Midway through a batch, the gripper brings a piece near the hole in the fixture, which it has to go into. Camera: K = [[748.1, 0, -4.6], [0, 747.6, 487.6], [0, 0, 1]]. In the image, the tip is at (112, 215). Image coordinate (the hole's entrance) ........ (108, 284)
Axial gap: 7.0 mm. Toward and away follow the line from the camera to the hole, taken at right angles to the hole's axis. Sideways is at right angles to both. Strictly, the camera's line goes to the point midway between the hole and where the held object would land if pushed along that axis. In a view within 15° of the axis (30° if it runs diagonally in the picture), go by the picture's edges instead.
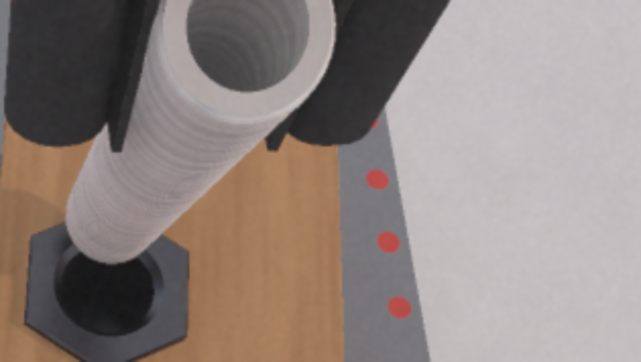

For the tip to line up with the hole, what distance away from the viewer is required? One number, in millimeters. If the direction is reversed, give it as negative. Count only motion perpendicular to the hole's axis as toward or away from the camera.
-10.3
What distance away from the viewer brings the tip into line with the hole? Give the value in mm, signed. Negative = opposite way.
-10.3
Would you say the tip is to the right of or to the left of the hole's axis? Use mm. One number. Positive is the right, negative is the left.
-4.4
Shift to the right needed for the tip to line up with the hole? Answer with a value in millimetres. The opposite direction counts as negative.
4.4
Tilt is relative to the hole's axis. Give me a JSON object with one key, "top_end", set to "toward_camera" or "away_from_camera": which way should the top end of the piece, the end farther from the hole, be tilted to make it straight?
{"top_end": "away_from_camera"}
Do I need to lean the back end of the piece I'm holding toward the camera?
No.
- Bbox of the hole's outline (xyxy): [61, 241, 156, 329]
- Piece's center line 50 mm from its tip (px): (184, 114)
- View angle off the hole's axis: 30°
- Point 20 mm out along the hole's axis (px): (131, 230)
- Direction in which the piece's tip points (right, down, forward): [-0.04, -0.10, 0.99]
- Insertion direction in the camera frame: [-0.06, 0.22, 0.97]
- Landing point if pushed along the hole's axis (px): (105, 234)
